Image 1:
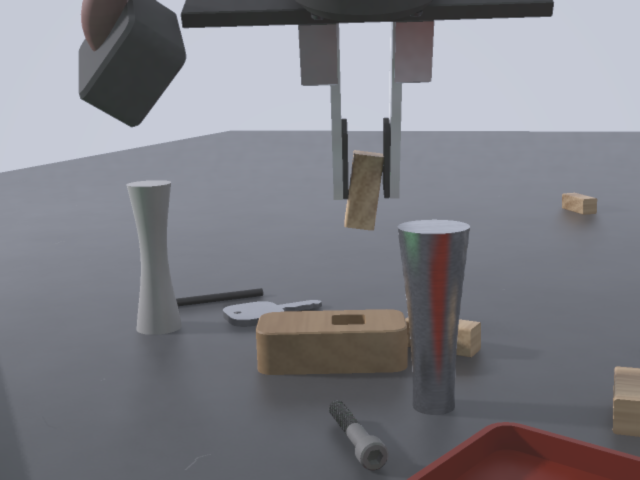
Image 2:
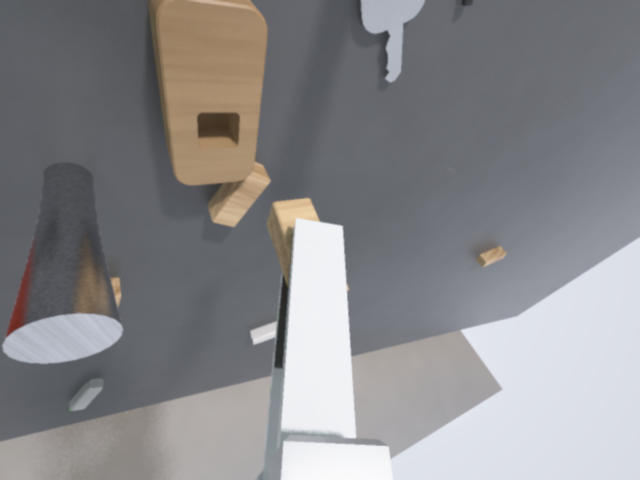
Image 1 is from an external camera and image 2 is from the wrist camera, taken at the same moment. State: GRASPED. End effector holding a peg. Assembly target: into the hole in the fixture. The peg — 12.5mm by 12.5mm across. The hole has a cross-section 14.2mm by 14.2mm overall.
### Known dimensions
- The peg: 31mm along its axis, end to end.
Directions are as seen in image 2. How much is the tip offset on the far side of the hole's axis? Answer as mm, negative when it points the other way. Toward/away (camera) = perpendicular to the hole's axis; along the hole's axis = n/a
+10.2

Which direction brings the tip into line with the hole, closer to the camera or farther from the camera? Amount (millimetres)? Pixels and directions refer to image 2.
10.2 mm closer

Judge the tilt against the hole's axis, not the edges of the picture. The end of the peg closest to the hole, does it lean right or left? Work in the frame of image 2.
It leans right.

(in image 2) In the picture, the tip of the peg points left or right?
right

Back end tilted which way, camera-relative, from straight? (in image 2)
Away from the camera.

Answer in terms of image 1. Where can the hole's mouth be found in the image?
(348, 319)

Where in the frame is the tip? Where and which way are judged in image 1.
(359, 226)

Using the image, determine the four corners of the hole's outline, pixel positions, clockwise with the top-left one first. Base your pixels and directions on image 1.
(331, 314), (364, 314), (366, 324), (331, 325)

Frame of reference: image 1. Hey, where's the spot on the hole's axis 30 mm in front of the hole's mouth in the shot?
(346, 249)

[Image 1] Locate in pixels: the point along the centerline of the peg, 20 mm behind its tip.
(365, 179)

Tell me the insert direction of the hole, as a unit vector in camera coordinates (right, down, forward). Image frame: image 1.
[0.03, 0.98, 0.21]

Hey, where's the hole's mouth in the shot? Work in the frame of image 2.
(219, 131)

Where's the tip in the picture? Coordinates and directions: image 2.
(287, 212)

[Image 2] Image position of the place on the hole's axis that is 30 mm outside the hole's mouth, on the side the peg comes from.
(243, 187)

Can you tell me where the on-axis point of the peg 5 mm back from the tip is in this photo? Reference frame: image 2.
(292, 225)

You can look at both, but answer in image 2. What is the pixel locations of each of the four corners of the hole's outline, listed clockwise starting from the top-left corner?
(196, 112), (240, 112), (238, 147), (198, 149)

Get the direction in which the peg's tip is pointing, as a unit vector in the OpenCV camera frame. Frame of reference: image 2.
[-0.35, -0.83, 0.43]

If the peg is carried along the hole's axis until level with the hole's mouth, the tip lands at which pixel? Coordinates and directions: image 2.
(253, 143)

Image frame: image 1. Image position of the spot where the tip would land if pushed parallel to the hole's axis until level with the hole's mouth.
(360, 310)
